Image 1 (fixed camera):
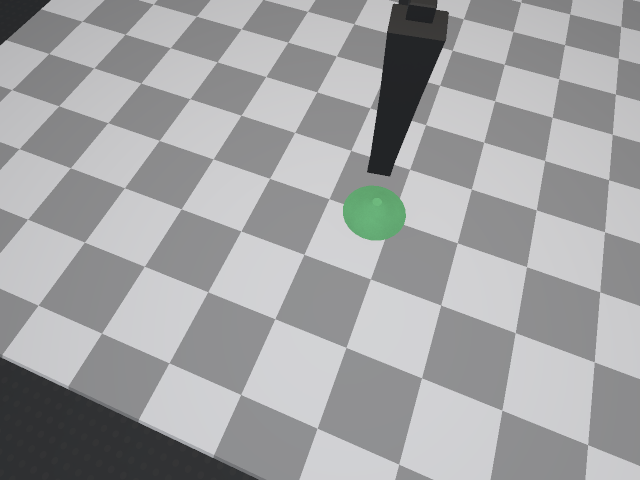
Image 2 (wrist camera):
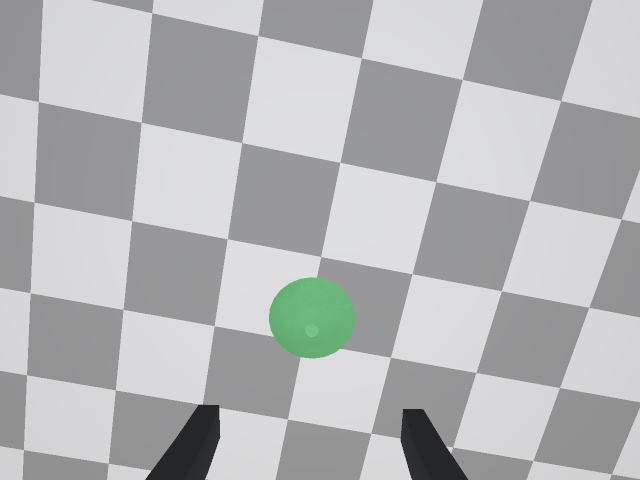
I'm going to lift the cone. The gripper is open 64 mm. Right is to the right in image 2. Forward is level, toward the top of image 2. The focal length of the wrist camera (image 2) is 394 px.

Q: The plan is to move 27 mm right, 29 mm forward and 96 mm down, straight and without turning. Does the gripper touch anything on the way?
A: No

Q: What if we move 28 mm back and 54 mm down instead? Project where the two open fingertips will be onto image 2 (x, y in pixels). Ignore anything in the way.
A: (249, 398) and (376, 401)

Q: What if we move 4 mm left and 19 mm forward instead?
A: (203, 373) and (391, 377)

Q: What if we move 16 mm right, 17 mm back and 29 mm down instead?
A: (275, 410) and (423, 413)

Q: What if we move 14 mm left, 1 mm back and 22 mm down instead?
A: (199, 387) and (356, 390)
